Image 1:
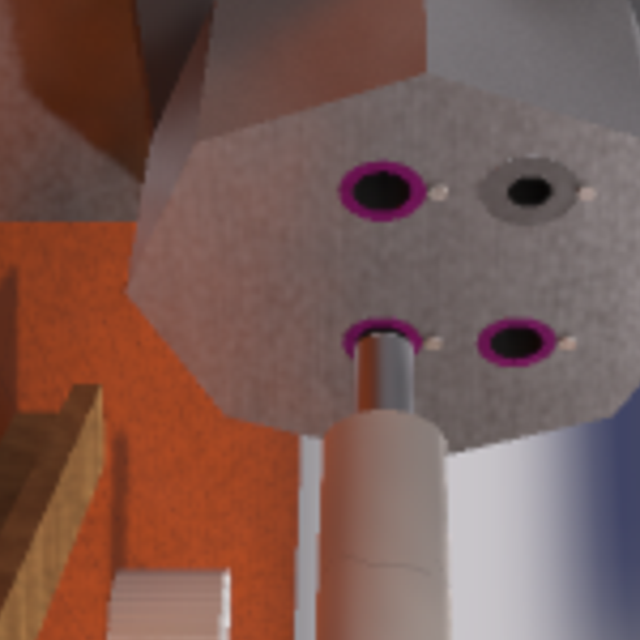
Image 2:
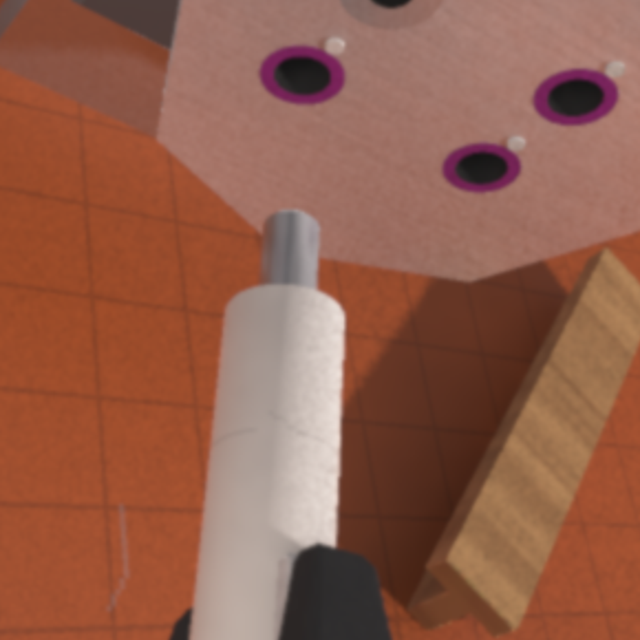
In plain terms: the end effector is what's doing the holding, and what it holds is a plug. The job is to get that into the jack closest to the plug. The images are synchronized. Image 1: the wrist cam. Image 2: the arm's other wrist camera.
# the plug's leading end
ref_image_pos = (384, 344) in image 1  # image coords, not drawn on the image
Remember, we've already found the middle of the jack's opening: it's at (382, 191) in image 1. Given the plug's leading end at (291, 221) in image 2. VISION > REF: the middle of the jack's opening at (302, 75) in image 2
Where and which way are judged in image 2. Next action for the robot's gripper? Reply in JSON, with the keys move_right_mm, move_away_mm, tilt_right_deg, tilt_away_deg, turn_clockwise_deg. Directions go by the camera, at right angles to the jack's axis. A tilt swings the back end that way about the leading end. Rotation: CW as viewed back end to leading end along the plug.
{"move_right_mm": 0.0, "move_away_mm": 0.2, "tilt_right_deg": 0, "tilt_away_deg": 0, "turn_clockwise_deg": 0}
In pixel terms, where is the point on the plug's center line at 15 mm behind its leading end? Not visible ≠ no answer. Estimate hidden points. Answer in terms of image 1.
(384, 487)
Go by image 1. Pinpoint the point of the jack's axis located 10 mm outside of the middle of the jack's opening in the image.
(382, 266)
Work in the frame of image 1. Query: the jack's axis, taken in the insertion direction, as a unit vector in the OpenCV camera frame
[0.00, -0.62, 0.79]
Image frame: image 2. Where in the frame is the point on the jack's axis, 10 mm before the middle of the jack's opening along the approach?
(297, 147)
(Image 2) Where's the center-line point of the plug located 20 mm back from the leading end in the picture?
(278, 404)
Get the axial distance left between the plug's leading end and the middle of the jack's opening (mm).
20
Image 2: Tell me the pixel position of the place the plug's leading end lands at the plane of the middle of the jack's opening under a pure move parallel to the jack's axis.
(302, 74)
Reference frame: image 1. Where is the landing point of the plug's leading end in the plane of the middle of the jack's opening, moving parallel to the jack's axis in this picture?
(384, 190)
